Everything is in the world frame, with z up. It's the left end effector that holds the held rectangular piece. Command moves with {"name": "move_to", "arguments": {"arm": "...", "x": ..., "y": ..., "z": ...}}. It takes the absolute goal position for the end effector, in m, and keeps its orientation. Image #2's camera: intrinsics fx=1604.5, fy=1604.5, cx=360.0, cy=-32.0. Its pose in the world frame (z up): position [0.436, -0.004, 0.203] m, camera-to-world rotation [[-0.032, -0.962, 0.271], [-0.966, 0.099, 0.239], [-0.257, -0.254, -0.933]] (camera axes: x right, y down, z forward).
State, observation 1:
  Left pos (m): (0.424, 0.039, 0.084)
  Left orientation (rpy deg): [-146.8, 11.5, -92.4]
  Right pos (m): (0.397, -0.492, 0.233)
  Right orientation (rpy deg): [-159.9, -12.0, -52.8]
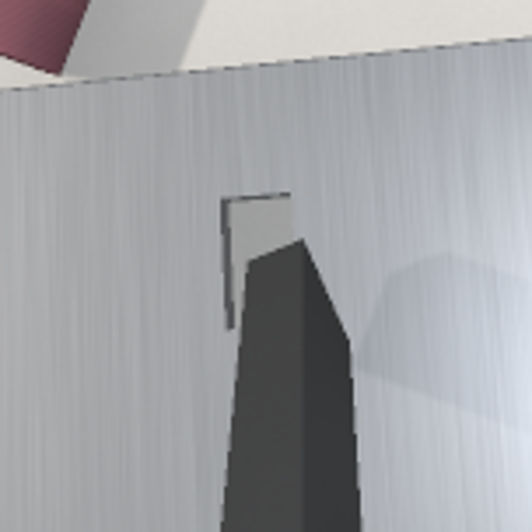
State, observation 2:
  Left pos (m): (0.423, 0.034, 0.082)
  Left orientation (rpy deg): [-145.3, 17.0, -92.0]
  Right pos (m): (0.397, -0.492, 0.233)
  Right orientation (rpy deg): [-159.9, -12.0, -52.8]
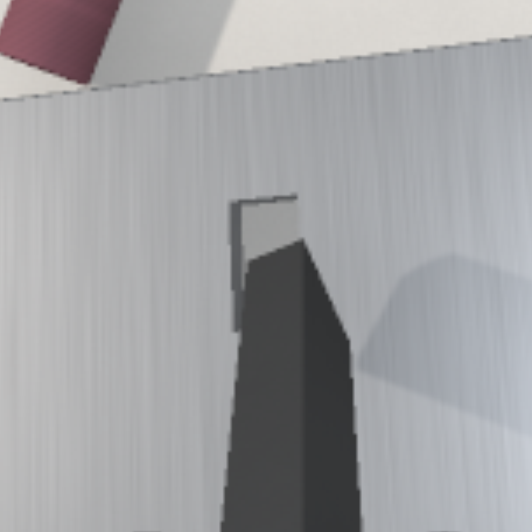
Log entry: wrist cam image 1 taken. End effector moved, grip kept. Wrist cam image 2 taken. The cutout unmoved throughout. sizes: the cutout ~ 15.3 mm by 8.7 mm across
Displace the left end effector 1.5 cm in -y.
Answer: {"name": "move_to", "arguments": {"arm": "left", "x": 0.423, "y": 0.019, "z": 0.082}}

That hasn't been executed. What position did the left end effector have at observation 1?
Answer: (0.424, 0.039, 0.084)
